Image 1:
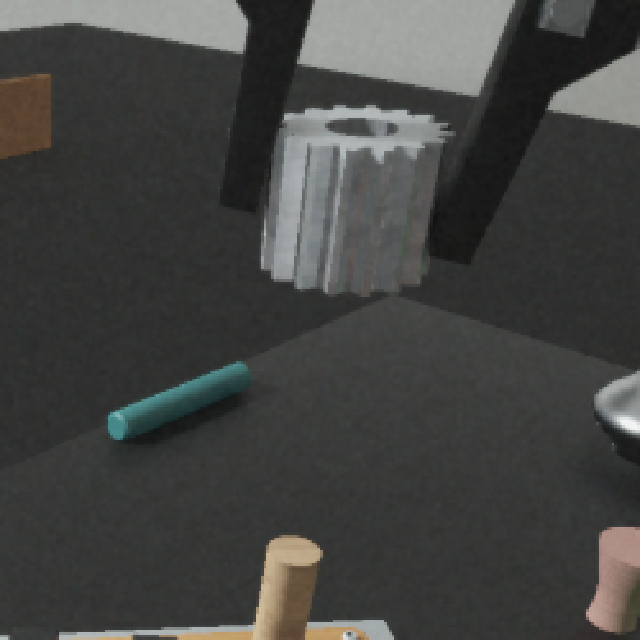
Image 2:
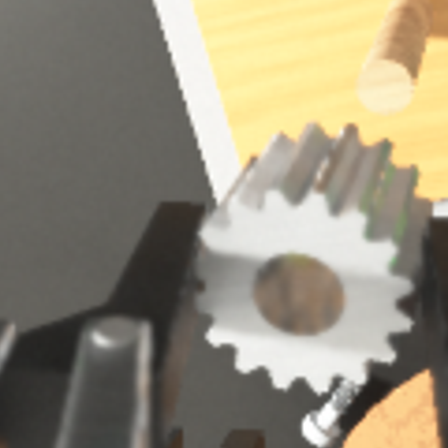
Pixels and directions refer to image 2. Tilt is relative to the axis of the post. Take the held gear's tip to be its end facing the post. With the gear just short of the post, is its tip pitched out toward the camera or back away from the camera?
Out toward the camera
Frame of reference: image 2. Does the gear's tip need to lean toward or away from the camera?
It needs to lean away from the camera.
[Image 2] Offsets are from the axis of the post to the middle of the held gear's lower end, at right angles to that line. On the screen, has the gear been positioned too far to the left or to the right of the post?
It has been positioned too far to the left.
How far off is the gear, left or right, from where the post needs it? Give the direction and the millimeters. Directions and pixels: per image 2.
0.8 mm left
